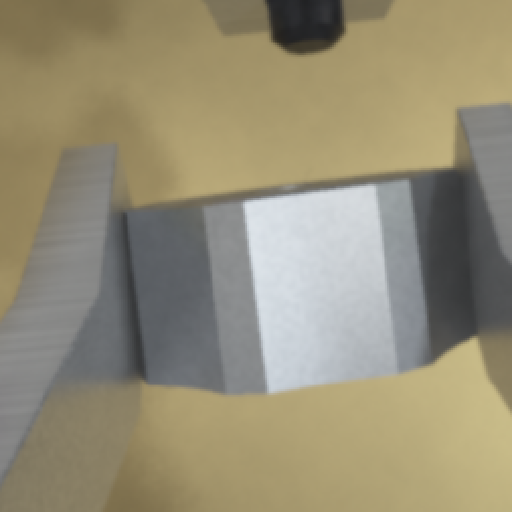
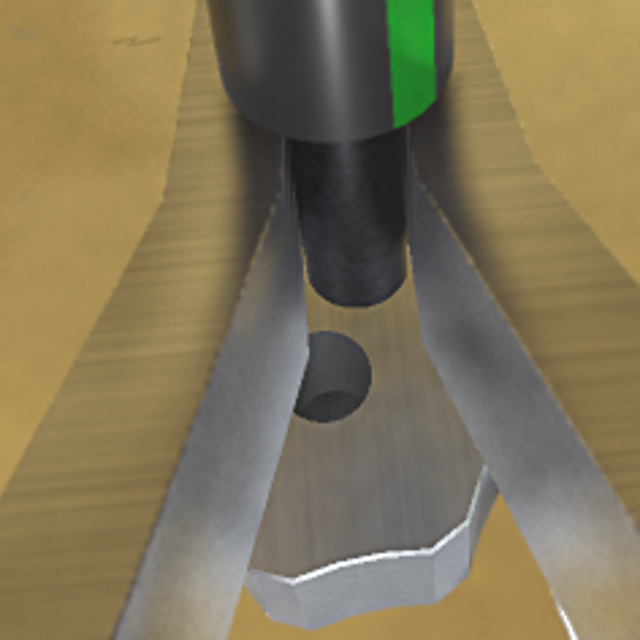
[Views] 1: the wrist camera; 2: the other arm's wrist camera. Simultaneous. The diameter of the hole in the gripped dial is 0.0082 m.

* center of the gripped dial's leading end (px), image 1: [288, 187]
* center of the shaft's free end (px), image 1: [309, 47]
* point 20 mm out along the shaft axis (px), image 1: [331, 239]
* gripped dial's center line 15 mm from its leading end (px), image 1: [306, 334]
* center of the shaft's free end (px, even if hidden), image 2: [358, 275]
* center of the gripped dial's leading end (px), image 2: [324, 375]
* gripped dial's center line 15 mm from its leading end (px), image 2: [337, 436]
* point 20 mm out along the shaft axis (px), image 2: [371, 408]
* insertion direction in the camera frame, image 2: [-0.09, -0.72, -0.69]
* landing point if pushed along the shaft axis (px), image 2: [309, 277]
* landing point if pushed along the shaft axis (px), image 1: [273, 51]

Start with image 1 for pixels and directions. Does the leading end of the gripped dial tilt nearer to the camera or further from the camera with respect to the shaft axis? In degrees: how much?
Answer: nearer, 9.5°

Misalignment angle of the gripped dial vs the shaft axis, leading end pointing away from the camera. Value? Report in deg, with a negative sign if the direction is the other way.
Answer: -9.5

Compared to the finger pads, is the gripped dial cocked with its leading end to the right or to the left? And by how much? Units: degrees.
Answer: left, 1.3°
